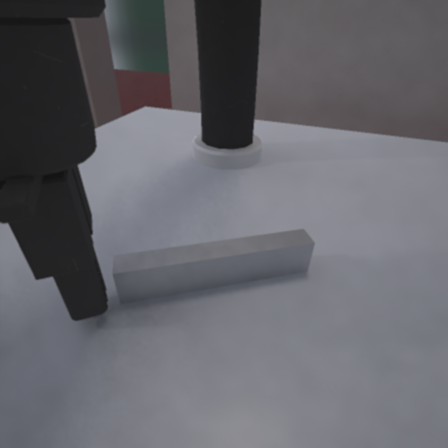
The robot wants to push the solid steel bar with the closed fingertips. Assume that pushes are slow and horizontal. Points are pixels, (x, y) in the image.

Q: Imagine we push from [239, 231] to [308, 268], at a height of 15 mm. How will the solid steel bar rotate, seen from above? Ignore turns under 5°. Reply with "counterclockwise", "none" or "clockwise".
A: clockwise
